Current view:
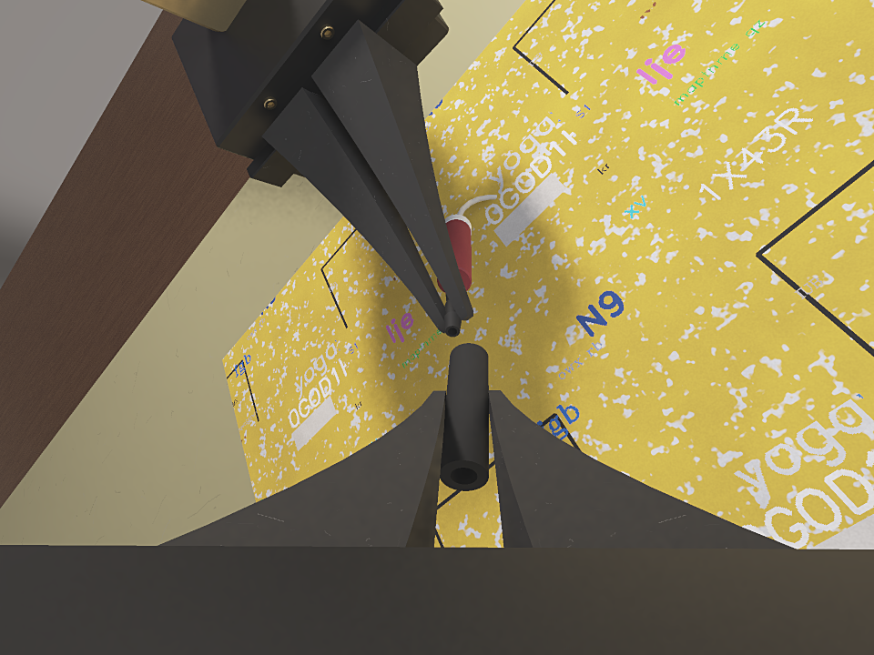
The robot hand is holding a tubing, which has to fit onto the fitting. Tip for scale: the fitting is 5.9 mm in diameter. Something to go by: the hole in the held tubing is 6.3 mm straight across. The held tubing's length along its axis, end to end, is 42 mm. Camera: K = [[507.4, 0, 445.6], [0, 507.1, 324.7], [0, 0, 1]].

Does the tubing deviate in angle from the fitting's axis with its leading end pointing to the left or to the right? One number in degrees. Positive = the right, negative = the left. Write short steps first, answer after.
Leading end at [469, 357]
30 mm back along its center line: [465, 435]
If it were straight, that would be at [469, 436]
The difference has a component of 3.8 px to the left
At about 3.99 px/mm, that's 3.8 / 3.99 = 1.0 mm
Its tail end leans asin(1.0 / 30) = 2° that way, so its leading end points to the right
So: 2
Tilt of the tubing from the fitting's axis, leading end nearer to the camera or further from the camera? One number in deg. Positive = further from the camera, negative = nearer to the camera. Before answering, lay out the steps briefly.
Leading end at [469, 357]
30 mm back along its center line: [465, 435]
If it were straight, that would be at [469, 436]
The difference has a component of 1.1 px nearer to the camera
At about 2.61 px/mm, that's 1.1 / 2.61 = 0.4 mm
Its tail end leans asin(0.4 / 30) = 1° that way, so its leading end points further from the camera
So: 1
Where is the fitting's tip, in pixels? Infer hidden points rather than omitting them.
[452, 331]
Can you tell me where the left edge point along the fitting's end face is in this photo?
[445, 331]
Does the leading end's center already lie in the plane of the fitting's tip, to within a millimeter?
no
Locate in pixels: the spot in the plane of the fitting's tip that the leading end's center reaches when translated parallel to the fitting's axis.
[469, 331]
